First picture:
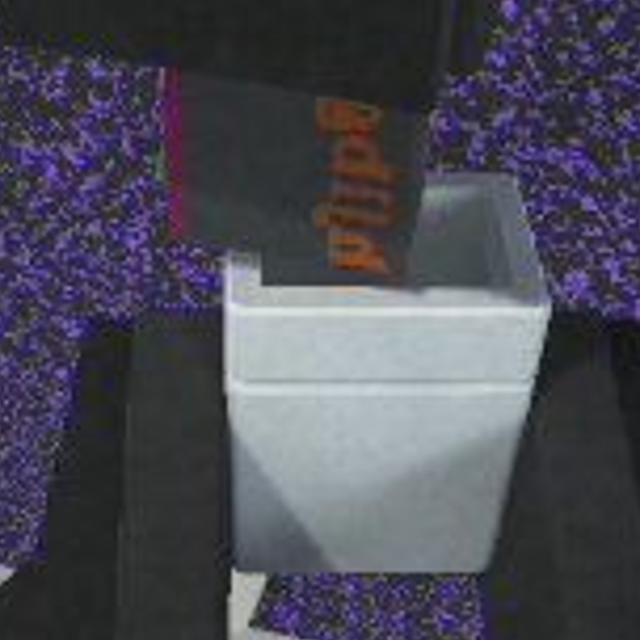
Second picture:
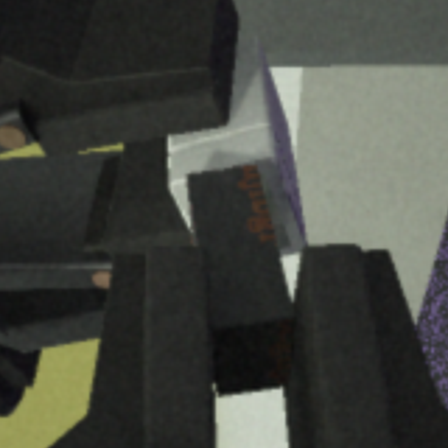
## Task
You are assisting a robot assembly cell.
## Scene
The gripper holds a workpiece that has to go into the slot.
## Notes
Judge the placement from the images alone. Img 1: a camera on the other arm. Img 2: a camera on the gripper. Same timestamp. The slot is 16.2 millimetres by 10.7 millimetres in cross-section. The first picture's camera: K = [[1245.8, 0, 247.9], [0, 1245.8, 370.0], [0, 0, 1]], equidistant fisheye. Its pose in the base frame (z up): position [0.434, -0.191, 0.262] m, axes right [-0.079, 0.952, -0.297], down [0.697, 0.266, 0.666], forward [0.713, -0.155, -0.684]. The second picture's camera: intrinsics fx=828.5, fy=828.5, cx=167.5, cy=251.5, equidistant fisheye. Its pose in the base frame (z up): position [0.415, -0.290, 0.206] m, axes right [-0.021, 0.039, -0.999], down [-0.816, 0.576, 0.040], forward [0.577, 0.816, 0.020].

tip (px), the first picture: x=299, y=221
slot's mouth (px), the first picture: x=382, y=234
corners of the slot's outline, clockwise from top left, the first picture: x=259, y=185, x=490, y=187, x=515, y=288, x=260, y=287
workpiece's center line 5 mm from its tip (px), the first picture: x=301, y=153
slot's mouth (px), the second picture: x=242, y=220
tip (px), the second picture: x=223, y=207
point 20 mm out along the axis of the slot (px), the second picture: x=252, y=339
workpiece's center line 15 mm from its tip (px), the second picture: x=241, y=293
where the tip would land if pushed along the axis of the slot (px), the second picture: x=222, y=196
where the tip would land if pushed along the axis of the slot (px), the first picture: x=299, y=245

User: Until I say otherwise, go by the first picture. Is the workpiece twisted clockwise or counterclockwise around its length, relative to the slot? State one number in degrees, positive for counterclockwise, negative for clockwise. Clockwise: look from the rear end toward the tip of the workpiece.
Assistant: -15

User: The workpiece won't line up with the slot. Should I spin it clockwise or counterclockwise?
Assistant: Spin it 15° counterclockwise.

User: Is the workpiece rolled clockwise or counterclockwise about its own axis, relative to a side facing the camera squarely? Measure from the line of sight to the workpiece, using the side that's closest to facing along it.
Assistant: clockwise

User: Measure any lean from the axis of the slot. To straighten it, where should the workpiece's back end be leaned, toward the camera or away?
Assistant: It should be leaned toward the camera.

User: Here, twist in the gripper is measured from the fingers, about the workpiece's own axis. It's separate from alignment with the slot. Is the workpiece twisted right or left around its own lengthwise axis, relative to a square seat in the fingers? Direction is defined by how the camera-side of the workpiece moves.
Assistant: right

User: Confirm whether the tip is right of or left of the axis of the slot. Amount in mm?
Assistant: 5.4 mm left

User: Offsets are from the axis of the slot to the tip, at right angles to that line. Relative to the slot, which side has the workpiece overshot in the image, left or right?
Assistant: Left

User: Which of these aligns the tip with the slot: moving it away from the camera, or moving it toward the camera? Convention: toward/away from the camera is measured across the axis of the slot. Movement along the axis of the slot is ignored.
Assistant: away

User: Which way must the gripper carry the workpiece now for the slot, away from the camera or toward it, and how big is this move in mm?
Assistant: Away from the camera, 1.7 mm.

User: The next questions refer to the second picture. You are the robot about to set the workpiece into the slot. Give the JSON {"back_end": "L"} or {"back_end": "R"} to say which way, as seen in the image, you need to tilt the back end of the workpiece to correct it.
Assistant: {"back_end": "L"}
